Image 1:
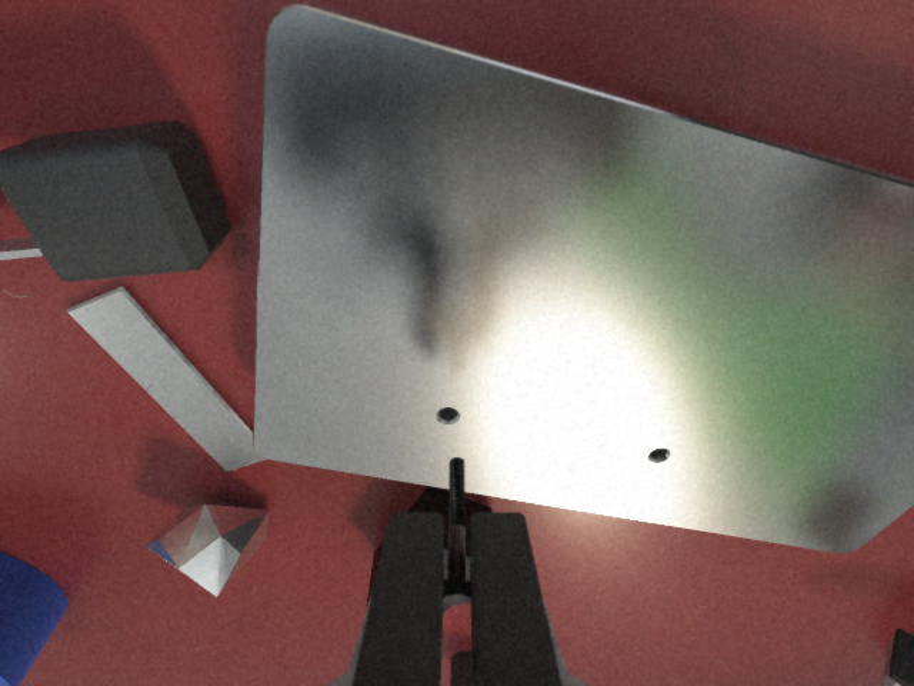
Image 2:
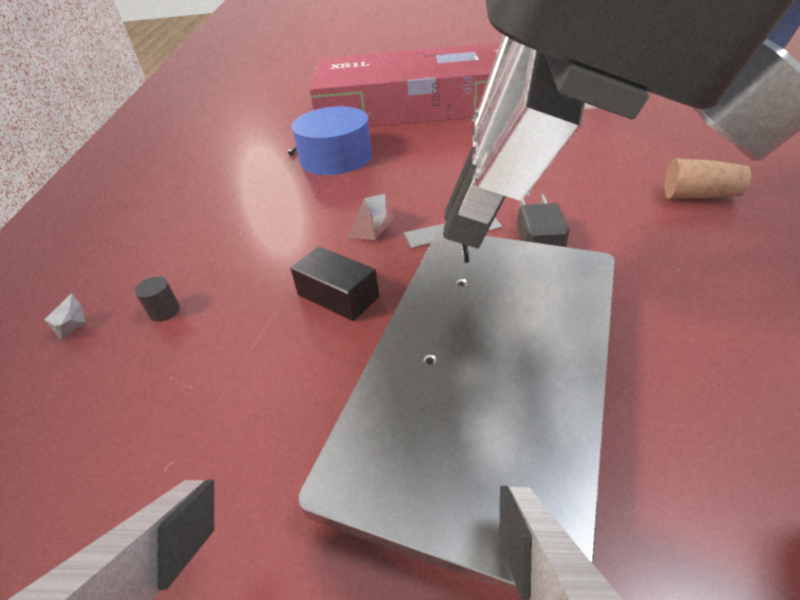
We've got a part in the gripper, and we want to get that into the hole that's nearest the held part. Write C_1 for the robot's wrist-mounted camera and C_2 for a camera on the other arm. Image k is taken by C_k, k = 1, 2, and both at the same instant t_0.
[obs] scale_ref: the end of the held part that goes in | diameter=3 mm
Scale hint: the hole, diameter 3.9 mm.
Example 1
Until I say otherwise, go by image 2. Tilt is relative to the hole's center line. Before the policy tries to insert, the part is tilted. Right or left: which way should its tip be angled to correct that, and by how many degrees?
Left, 7 degrees
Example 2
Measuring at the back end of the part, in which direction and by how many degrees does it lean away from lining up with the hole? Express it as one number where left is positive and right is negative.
+7°
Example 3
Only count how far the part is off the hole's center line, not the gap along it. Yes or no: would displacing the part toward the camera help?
No
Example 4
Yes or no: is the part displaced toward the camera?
Yes
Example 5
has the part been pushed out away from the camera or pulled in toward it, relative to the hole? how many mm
pulled in toward the camera, 1.9 mm
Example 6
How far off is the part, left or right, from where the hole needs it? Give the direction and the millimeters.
2.0 mm right
